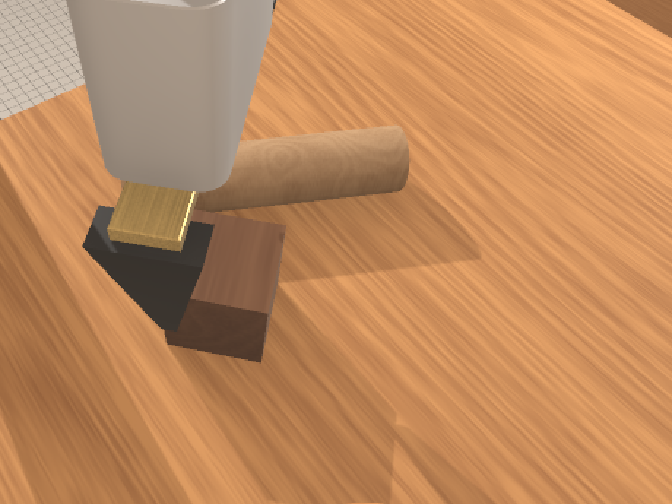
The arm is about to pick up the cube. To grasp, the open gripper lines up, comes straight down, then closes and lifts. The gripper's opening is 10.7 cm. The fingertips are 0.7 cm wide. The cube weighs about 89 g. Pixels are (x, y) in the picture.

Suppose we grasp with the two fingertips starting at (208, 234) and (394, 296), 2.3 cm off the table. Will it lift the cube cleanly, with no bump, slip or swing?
No
